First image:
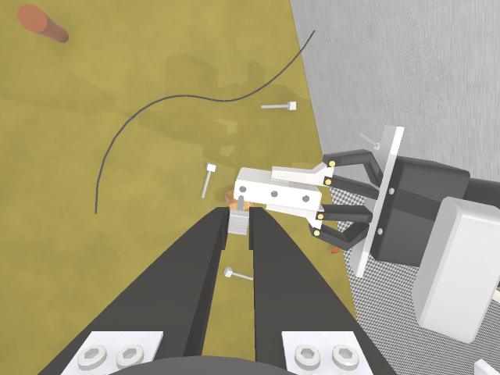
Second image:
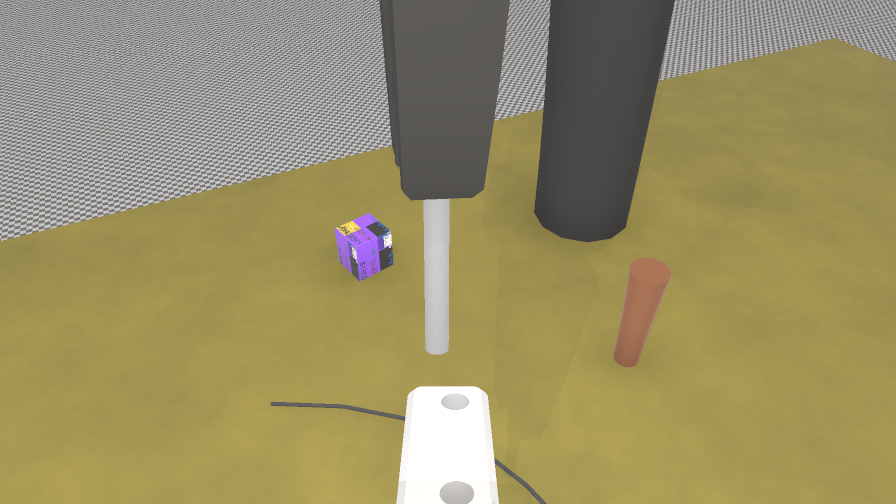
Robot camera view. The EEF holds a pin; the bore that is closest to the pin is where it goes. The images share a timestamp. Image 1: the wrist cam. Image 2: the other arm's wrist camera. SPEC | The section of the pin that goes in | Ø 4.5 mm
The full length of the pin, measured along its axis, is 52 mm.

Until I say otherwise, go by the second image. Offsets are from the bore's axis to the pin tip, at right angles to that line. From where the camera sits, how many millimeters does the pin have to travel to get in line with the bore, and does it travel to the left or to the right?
3.5 mm, to the right
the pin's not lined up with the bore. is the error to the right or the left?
to the left
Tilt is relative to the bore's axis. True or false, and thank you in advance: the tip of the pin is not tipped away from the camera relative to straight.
False
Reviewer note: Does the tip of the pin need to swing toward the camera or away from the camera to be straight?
The tip needs to swing 3° toward the camera.
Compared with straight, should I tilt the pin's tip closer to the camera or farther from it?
Closer to the camera.
